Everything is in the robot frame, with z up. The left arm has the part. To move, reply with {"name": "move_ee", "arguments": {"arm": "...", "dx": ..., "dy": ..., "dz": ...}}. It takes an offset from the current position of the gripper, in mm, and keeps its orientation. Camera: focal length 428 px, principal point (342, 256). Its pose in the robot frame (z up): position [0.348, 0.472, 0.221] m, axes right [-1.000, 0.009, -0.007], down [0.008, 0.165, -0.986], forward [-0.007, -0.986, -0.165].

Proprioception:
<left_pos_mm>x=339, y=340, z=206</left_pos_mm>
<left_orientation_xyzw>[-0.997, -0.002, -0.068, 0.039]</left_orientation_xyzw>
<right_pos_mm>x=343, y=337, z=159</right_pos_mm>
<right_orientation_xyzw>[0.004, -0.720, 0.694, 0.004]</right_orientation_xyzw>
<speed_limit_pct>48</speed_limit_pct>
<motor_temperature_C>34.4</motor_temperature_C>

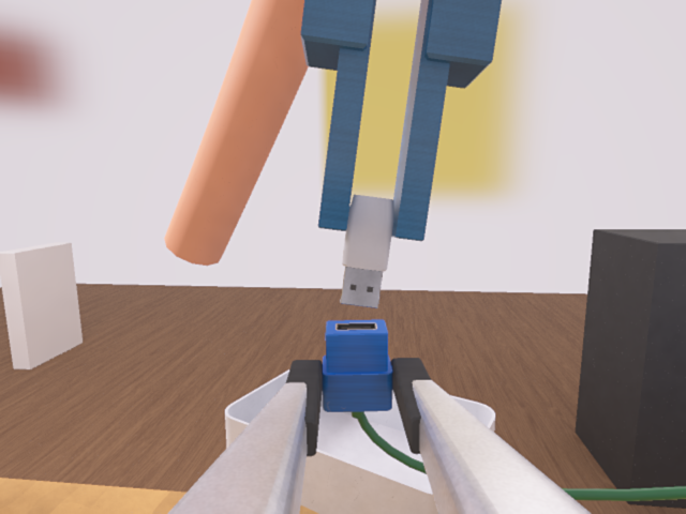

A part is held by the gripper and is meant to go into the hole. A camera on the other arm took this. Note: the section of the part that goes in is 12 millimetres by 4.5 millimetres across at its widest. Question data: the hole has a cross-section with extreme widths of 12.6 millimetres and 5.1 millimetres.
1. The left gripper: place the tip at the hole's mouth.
{"name": "move_ee", "arguments": {"arm": "left", "dx": 1, "dy": -2, "dz": -8}}
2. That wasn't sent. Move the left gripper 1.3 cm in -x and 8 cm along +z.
{"name": "move_ee", "arguments": {"arm": "left", "dx": -13, "dy": 0, "dz": 80}}
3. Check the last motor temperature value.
34.4 C
